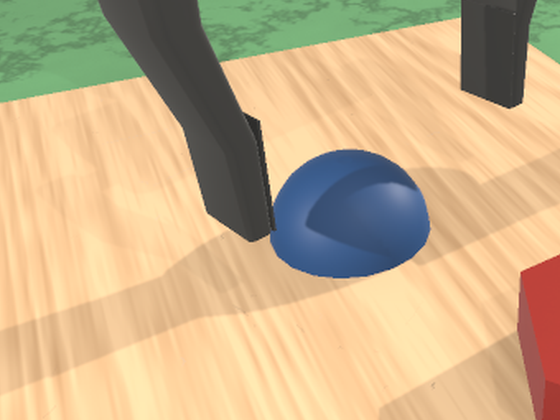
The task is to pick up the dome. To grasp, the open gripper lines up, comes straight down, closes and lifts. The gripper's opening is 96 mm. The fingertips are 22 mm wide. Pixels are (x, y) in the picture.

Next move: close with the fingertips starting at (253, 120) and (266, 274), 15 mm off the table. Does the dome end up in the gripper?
No.
